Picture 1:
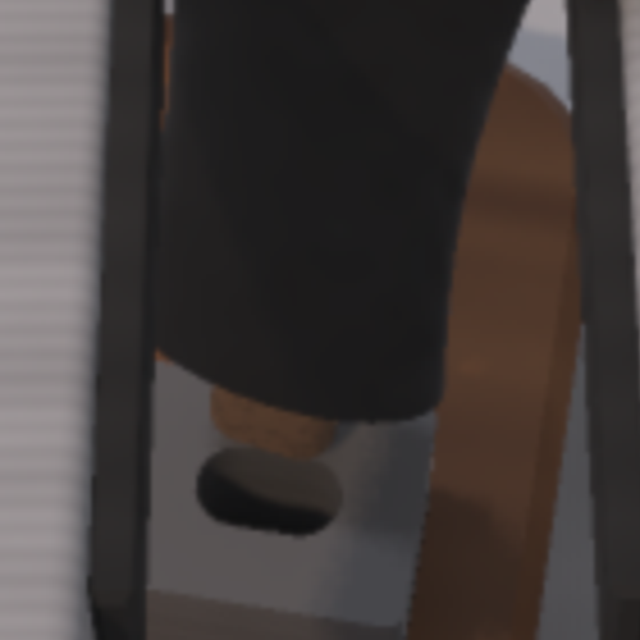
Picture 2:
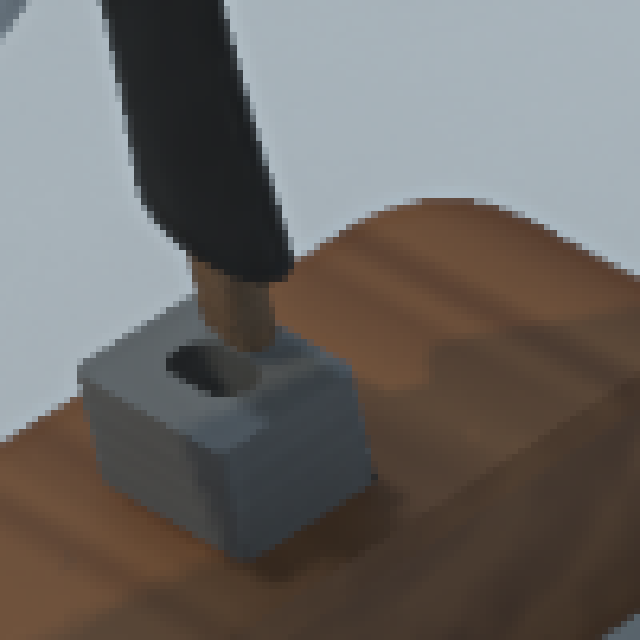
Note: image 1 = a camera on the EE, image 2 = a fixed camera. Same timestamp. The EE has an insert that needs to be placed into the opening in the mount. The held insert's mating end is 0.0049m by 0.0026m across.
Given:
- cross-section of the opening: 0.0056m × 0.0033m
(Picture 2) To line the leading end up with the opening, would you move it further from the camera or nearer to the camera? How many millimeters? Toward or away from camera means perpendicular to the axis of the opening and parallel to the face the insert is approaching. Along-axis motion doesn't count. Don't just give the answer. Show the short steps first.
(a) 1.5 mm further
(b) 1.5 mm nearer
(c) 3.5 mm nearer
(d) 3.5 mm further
Picture 2: leading end at (240, 326), opening at (213, 369)
Picture 1: leading end at (272, 420), opening at (268, 491)
Let g be the gap along the axis, d the offset away from picture 2's camera, and s the offset to the right in picture 2
s ≈ 1.8 mm
In picture 2 it looks 1.9 mm out along the axis: 0.82 g + 0.57 d = 1.9
In picture 1 it looks 0.1 mm across the axis (right is positive): -0.74 d + 0.68 s = 0.1
Solving: g = 1.3 mm, d = 1.5 mm
=> b
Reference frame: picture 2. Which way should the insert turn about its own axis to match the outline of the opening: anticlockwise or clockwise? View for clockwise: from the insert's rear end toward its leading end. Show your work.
Across its leading end, its midline runs from (219, 338) to (261, 315)
Matched to the opening, that would run from (221, 339) to (259, 313)
So it's rolled about 8° clockwise
=> anticlockwise
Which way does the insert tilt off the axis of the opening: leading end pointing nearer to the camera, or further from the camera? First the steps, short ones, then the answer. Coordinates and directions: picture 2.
Leading end at (240, 326)
10 mm back along its center line: (203, 173)
If it were straight, that would be at (203, 163)
The difference has a component of 9.0 px nearer to the camera
At about 11.29 px/mm, that's 9.0 / 11.29 = 0.8 mm
Its rear end leans asin(0.8 / 10) = 5° that way, so its leading end points further from the camera
=> further
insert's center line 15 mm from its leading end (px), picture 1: (300, 247)
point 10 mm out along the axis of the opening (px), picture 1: (272, 368)
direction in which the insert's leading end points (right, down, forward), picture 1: [-0.10, 0.51, 0.85]
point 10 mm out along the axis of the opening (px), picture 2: (175, 206)
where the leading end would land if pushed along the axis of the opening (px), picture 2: (244, 345)
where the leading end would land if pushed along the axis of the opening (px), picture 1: (271, 433)
